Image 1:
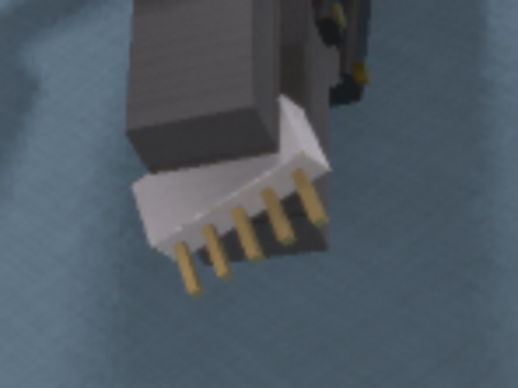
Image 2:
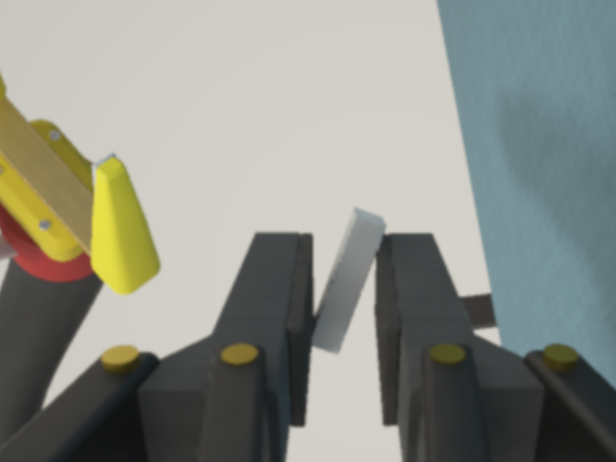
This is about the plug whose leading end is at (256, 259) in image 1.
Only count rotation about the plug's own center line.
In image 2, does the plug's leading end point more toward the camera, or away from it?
away
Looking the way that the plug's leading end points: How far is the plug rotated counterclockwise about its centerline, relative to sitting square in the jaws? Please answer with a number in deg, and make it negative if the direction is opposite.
-19.7
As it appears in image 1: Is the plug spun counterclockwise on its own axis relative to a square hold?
yes
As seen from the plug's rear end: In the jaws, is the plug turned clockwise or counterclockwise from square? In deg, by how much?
clockwise, 19.7°
